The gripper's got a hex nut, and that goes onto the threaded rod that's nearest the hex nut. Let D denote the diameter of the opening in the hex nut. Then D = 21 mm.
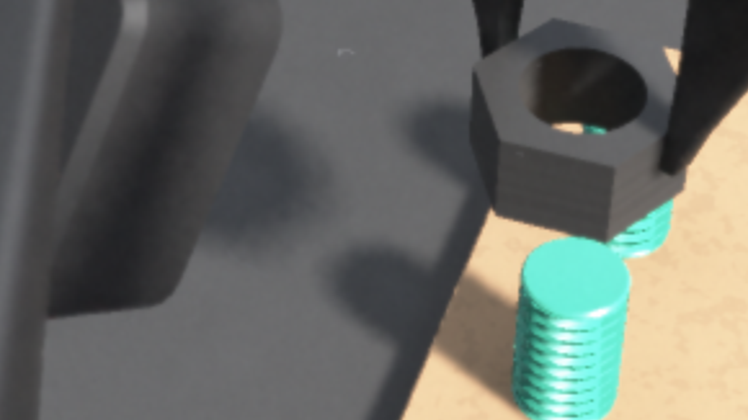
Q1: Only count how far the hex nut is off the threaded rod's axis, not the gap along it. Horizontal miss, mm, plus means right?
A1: -2.0 mm

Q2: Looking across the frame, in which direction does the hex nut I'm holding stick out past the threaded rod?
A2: To the left.
